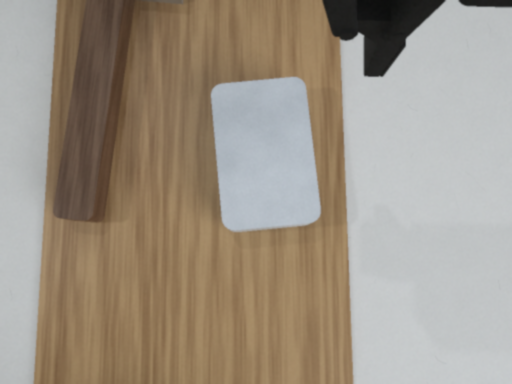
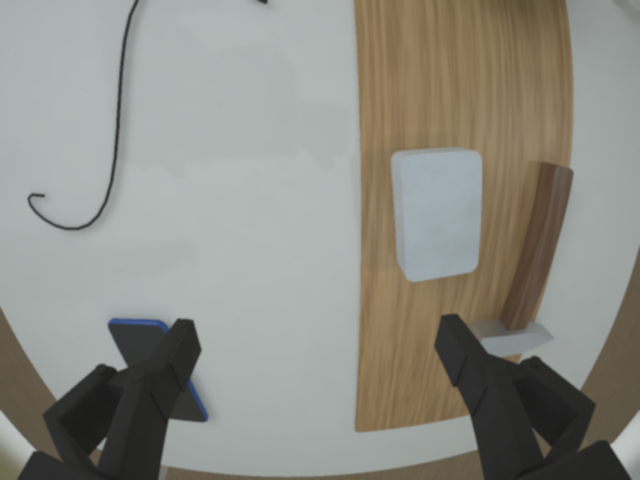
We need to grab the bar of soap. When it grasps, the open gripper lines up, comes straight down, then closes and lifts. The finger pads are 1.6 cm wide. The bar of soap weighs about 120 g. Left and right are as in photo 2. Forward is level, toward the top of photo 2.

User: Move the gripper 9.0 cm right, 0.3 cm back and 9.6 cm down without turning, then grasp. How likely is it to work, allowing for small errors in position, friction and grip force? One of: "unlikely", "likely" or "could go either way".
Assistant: unlikely

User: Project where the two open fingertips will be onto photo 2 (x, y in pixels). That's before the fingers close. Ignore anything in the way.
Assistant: (380, 246) and (499, 243)
